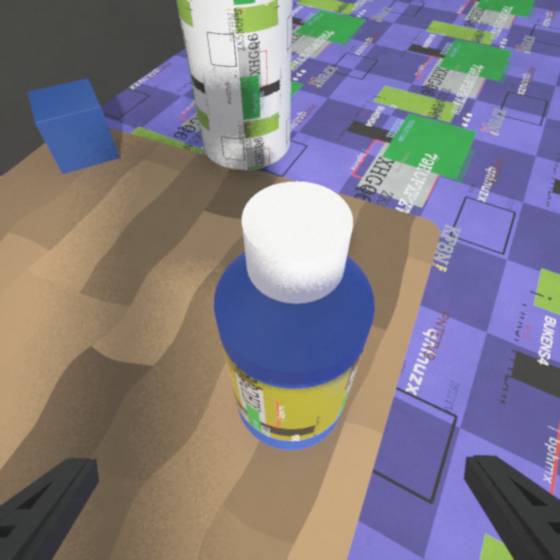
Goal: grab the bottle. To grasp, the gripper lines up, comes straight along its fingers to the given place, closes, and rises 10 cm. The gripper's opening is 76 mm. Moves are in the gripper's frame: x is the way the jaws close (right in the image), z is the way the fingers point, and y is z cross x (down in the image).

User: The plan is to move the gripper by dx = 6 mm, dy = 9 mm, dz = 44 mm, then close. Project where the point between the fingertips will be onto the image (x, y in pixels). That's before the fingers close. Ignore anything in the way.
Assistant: (300, 399)

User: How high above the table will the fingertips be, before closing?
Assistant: 67 mm

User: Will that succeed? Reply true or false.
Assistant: false

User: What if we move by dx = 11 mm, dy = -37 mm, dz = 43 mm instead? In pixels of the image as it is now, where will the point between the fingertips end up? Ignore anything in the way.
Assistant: (317, 257)

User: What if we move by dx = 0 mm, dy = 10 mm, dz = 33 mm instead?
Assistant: (281, 421)

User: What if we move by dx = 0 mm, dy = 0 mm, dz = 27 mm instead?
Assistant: (280, 401)

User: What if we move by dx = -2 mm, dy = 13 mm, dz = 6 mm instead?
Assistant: (272, 500)

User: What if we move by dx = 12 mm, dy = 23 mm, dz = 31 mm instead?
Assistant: (322, 465)

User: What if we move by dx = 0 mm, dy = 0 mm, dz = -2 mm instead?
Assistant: (281, 474)

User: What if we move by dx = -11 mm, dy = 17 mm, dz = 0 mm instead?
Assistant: (232, 535)

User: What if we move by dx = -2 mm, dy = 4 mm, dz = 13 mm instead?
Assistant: (274, 447)
